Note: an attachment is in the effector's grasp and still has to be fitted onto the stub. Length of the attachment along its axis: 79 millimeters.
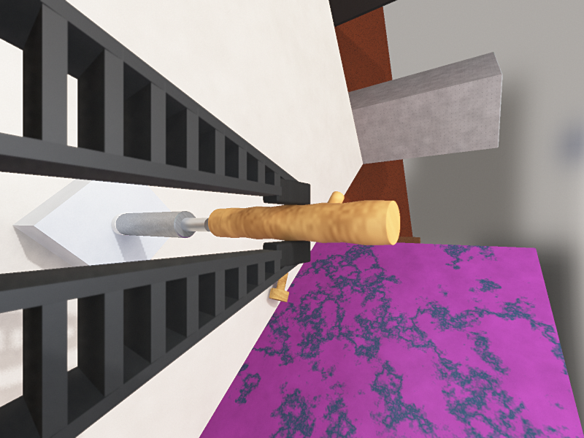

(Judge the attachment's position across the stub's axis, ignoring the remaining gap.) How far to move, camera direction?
1.2 mm away from the camera.
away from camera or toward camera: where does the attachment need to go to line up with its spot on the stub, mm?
away from camera, 1.2 mm
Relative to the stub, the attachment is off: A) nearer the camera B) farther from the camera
A
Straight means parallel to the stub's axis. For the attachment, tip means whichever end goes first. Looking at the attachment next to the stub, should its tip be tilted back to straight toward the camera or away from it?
Its tip should be tilted back toward the camera.
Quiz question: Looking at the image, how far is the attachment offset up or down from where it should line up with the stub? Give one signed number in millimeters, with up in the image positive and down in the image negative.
+0.9 mm
